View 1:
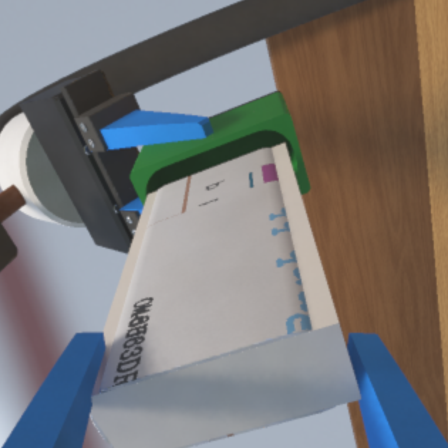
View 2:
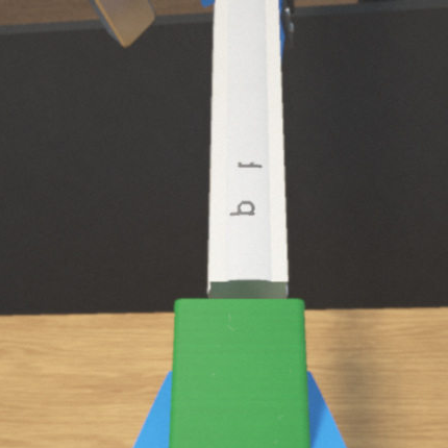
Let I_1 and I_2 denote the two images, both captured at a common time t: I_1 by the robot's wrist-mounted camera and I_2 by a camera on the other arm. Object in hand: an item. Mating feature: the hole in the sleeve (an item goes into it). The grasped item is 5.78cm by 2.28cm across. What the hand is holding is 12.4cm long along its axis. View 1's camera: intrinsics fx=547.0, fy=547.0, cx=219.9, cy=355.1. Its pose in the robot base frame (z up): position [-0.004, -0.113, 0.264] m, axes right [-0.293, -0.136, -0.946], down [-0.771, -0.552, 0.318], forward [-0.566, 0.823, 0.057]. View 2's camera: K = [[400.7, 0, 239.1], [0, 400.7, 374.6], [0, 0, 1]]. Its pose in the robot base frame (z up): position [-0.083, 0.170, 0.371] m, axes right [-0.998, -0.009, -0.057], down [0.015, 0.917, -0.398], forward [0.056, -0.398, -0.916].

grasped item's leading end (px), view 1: (222, 194)
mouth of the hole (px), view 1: (220, 182)
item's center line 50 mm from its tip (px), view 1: (221, 249)
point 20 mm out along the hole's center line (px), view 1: (220, 200)
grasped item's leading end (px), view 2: (246, 321)
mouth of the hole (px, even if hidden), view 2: (239, 344)
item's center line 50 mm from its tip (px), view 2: (245, 193)
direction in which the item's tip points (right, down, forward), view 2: [0.00, 0.97, -0.25]
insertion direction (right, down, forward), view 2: [0.00, 0.97, -0.25]
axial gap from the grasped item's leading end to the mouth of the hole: 8 mm
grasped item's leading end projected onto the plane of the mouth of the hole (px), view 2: (246, 344)
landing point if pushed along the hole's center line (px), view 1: (222, 187)

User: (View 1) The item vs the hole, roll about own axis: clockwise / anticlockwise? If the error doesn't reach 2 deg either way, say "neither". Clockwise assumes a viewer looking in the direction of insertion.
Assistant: neither

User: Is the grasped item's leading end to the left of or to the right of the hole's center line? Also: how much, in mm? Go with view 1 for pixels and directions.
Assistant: right, 1 mm

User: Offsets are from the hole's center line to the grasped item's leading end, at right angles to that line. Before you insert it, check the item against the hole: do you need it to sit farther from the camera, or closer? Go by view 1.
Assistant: Closer

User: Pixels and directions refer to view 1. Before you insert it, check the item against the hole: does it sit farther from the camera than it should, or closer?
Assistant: Farther

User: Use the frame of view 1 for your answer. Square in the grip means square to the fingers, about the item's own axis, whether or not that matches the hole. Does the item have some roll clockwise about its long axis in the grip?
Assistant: no
